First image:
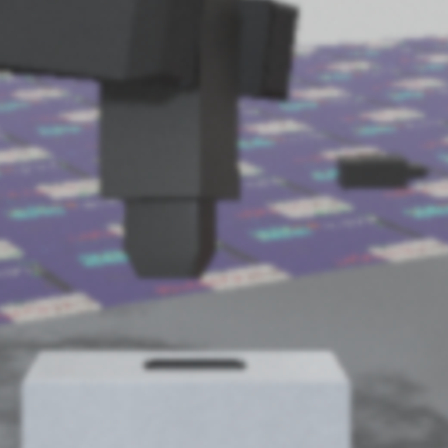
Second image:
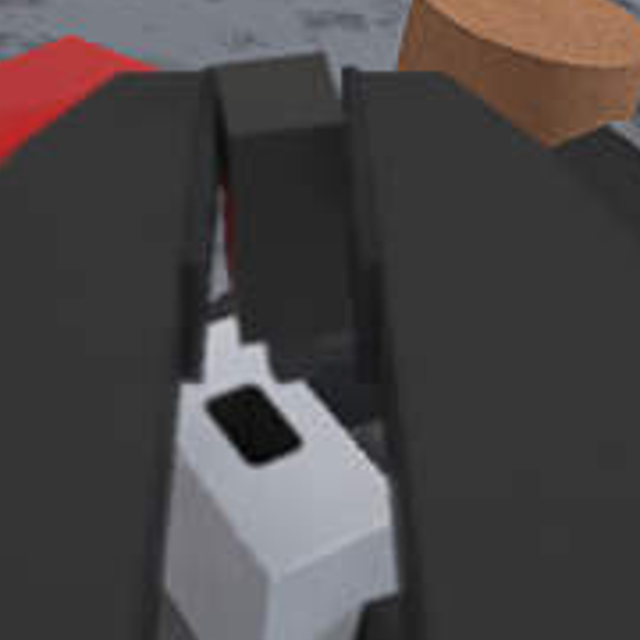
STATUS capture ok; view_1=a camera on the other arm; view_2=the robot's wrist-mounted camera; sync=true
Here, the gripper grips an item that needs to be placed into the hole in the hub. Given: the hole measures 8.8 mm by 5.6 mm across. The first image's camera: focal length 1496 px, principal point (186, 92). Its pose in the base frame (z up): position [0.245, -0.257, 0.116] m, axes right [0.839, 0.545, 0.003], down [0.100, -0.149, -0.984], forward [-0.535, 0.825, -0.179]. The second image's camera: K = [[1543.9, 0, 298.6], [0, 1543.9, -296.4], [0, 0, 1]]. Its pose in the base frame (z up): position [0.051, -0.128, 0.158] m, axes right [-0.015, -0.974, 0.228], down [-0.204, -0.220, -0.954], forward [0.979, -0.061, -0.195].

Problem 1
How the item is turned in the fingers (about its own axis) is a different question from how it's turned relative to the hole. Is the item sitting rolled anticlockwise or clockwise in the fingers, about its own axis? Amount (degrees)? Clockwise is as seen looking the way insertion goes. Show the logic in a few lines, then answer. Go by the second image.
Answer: Across its tip, its midline runs from (272, 363) to (305, 358)
Square in the fingers, that would run from (272, 361) to (305, 360)
So it's rolled about 9° anticlockwise
Final answer: anticlockwise, 9°

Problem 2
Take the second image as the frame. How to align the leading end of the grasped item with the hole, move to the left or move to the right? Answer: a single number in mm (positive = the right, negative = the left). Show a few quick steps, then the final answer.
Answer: Tip at (288, 360), hole at (253, 423)
Gap along the axis ≈ 8.0 mm
Pushed straight in, it lands at (282, 433)
Its miss has a component of 29.9 px to the right
Scale that way ≈ 11.03 px/mm
Offset = 29.9 / 11.03 = 2.7 mm
Final answer: -2.7

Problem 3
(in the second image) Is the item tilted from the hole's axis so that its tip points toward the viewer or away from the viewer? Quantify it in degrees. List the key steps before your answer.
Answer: If it were straight, the item would be seen about 49° from end-on
It's seen about 46° from end-on
Its back end leans 49 - 46 = 3° toward the viewer, so its tip points away from the viewer
Final answer: away, 3°

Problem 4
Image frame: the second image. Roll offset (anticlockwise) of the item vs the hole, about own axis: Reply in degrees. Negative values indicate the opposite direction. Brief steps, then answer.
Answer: Across its tip, its midline runs from (272, 363) to (305, 358)
Matched to the hole, that would run from (274, 368) to (303, 353)
So it's rolled about 23° clockwise
Final answer: -23

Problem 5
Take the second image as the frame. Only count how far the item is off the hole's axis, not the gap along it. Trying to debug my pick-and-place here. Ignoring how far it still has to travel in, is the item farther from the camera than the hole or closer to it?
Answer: Closer

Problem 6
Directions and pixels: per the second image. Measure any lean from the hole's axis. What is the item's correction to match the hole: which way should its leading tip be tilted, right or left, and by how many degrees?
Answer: Left, 6 degrees
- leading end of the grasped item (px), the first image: (170, 279)
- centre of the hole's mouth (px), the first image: (194, 364)
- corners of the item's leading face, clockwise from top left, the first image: (137, 279), (190, 279), (203, 279), (151, 279)
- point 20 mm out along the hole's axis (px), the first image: (194, 145)
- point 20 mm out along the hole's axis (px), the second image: (268, 237)
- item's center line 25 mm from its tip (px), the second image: (280, 127)
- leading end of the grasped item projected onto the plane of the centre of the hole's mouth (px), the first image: (170, 368)

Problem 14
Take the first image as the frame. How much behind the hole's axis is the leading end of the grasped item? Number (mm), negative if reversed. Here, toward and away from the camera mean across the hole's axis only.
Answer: -1.7

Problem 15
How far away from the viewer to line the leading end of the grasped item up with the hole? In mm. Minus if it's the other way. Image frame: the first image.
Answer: 1.7
